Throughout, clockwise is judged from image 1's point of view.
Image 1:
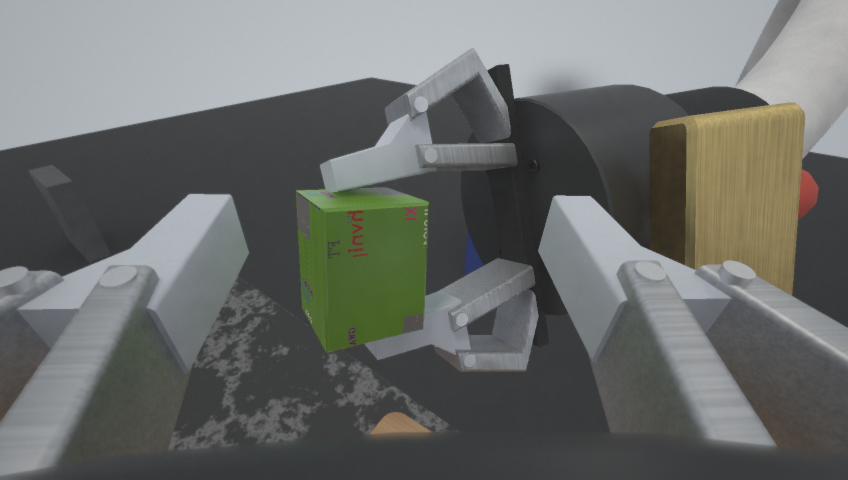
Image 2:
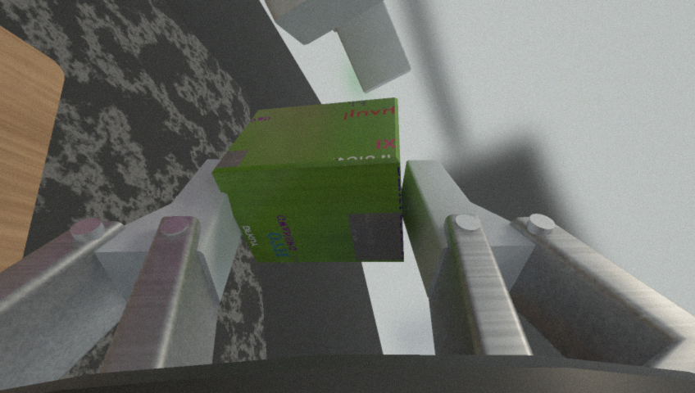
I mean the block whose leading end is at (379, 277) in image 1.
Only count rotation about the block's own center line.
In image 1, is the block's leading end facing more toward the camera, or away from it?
Toward
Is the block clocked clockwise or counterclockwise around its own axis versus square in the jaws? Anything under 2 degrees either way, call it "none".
Clockwise
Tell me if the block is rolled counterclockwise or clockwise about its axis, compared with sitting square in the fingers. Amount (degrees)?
Clockwise, 10 degrees
